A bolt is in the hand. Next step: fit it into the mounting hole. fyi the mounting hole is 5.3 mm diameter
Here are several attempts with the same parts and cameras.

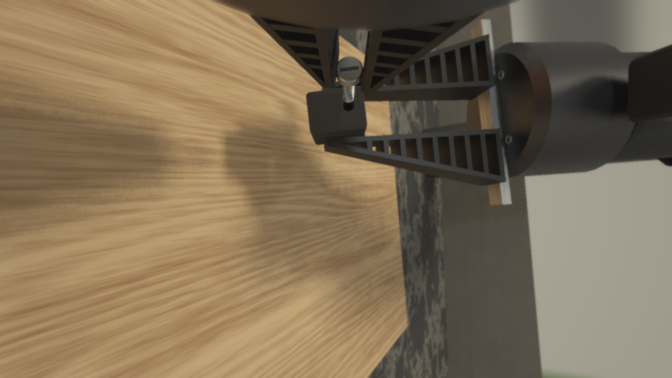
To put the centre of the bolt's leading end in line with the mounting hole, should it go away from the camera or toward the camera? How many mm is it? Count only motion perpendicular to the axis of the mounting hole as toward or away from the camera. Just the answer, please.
0 mm
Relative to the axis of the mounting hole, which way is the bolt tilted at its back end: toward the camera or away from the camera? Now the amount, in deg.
0°
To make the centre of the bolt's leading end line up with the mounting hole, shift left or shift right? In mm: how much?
0 mm
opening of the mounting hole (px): x=348, y=105

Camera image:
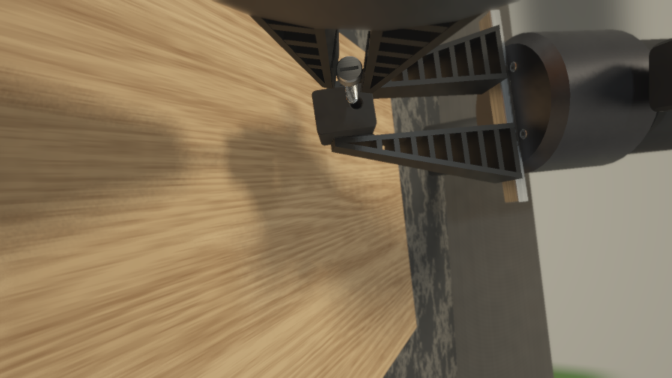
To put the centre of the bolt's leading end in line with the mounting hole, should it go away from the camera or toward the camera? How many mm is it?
toward, 1 mm
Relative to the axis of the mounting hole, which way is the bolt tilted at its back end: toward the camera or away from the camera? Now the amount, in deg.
away, 1°
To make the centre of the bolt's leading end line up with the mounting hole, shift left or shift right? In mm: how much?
right, 2 mm
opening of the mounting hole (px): x=356, y=103

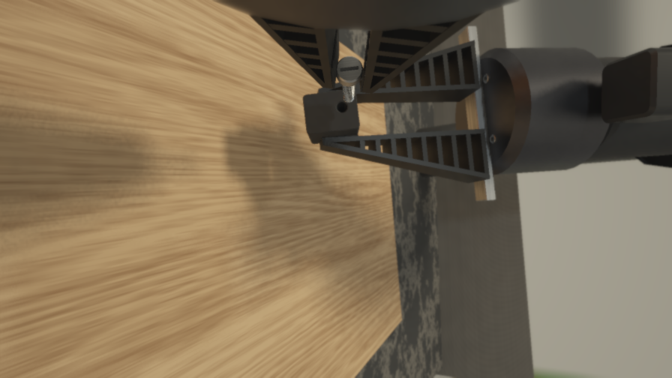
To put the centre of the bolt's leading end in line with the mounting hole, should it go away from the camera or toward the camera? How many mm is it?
away, 3 mm
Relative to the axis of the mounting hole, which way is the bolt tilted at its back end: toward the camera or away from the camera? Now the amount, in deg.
0°
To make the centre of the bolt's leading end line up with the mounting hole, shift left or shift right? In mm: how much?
left, 3 mm
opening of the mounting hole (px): x=342, y=106

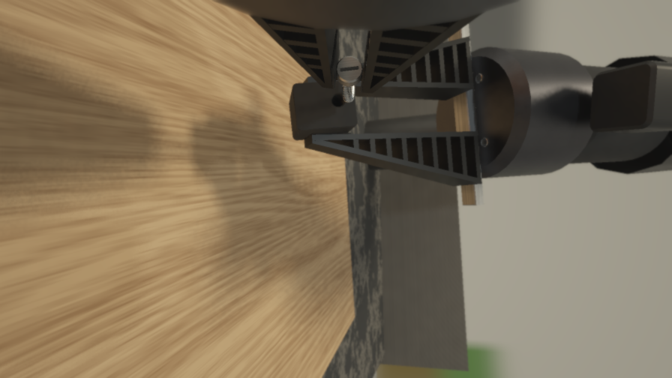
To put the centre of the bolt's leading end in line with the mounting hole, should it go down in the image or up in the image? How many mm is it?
down, 2 mm
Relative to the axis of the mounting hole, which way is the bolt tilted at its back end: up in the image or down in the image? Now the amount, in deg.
up, 2°
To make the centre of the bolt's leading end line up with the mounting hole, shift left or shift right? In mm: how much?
left, 4 mm
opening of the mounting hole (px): x=338, y=100

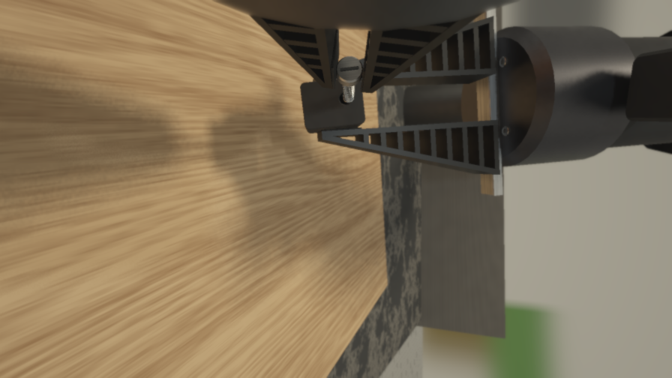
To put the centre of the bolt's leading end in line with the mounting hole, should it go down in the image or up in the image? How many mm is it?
0 mm
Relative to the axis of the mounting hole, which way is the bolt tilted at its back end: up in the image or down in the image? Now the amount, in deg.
up, 9°
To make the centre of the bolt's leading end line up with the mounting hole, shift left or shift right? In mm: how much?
left, 1 mm
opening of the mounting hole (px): x=345, y=98

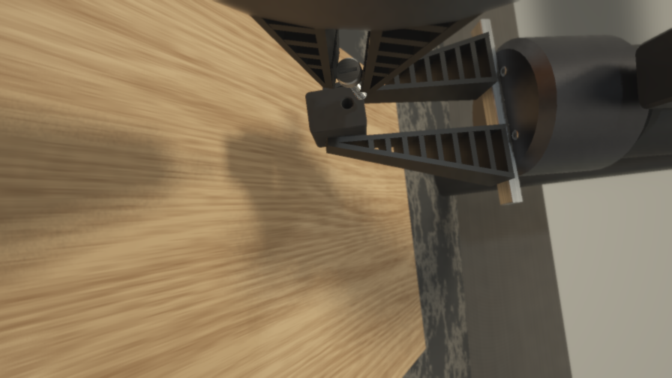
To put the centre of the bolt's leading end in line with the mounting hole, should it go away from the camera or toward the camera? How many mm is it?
away, 1 mm
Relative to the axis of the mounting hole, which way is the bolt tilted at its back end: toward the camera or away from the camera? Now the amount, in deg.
toward, 7°
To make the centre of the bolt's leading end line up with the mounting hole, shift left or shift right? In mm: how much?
left, 6 mm
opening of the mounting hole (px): x=347, y=103
